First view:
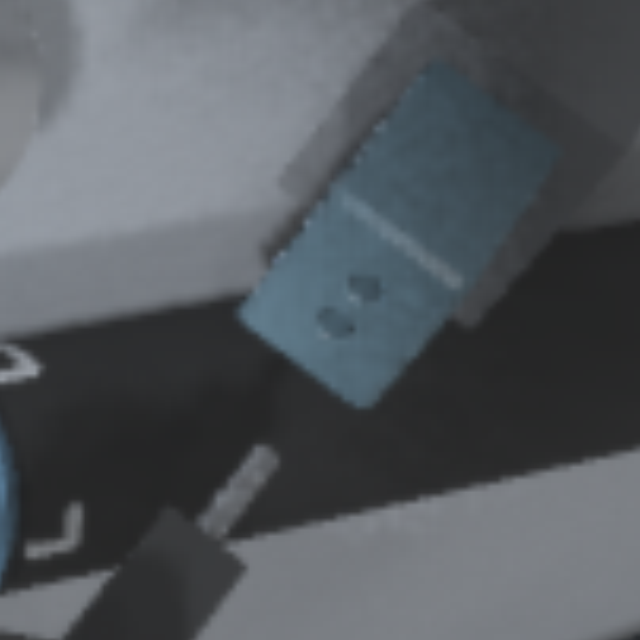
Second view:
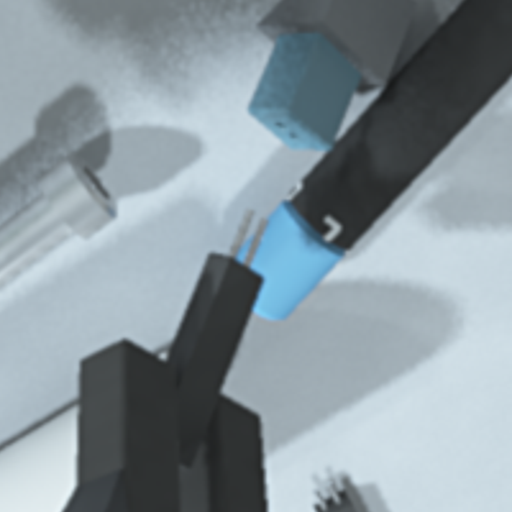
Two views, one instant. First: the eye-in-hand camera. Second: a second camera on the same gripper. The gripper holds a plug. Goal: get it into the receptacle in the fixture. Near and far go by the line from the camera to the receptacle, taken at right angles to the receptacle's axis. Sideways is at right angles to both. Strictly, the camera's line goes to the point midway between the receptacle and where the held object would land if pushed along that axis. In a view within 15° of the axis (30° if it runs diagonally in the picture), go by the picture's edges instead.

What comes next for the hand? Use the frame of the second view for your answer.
Tilt the plug's back end 3° closer to the camera, pivoting on its tip. Then push it straight in.
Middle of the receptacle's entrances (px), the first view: (347, 307)
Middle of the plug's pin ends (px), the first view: (251, 474)
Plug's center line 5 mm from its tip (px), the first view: (189, 556)
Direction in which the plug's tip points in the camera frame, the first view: [0.51, -0.55, 0.67]
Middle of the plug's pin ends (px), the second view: (257, 214)
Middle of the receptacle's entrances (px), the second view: (288, 132)
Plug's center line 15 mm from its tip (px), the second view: (206, 341)
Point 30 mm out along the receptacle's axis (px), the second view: (185, 378)
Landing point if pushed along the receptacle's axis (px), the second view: (292, 132)
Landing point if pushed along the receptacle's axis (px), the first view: (361, 316)

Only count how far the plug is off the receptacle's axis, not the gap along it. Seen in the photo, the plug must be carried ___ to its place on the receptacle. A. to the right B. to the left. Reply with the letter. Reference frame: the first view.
B

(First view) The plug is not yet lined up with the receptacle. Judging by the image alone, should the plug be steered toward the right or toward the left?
Toward the left
